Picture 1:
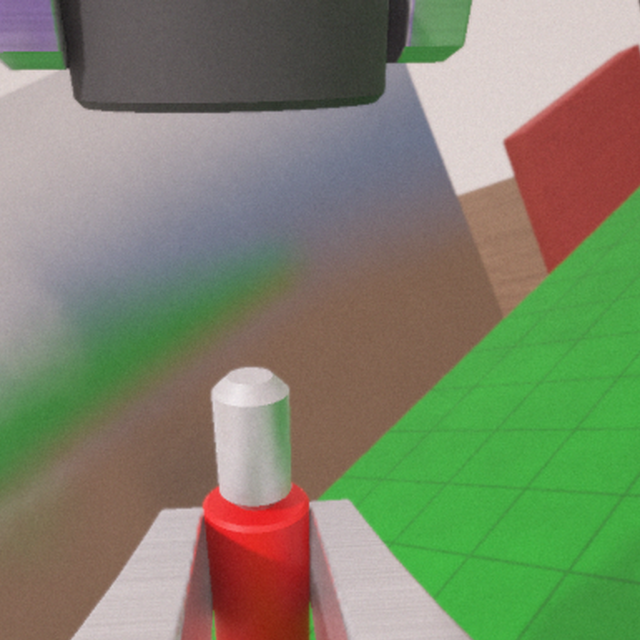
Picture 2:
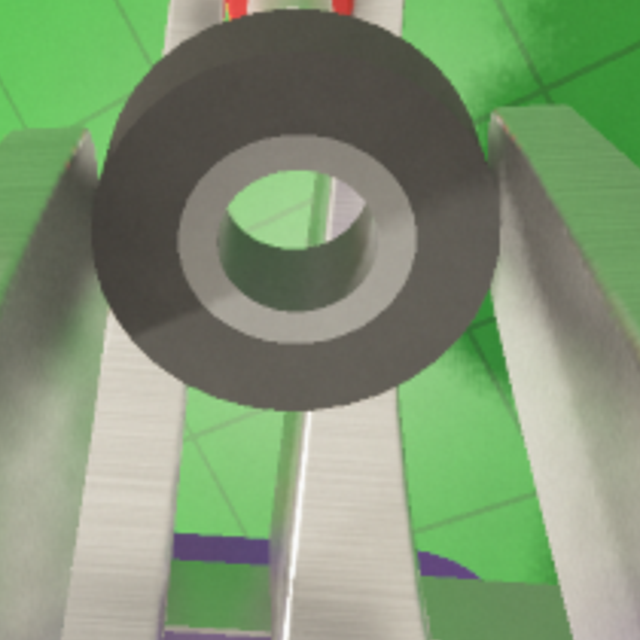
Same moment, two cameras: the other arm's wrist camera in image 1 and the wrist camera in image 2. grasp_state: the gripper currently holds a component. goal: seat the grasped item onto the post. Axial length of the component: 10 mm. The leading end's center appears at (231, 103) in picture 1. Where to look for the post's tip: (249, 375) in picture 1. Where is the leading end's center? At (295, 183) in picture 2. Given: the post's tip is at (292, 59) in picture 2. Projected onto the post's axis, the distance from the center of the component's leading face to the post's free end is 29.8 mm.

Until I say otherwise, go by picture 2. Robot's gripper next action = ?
It's lined up and straight, so slide it straight on.
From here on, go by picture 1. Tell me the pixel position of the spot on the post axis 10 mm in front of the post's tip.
(245, 295)
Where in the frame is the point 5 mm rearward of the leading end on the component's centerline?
(228, 45)
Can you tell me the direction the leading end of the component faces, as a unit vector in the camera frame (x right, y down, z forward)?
[0.01, 0.85, 0.52]
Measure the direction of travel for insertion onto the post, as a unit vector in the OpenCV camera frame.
[0.01, 0.85, 0.52]
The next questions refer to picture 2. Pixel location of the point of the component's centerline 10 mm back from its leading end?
(297, 241)
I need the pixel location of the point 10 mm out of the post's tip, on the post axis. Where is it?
(294, 95)
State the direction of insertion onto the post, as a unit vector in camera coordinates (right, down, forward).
[-0.06, -0.43, 0.90]
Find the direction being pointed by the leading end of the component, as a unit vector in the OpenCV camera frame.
[-0.05, -0.43, 0.90]
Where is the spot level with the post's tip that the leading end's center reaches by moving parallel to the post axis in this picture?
(289, 56)
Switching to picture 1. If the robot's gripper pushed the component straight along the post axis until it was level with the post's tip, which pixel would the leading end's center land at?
(246, 375)
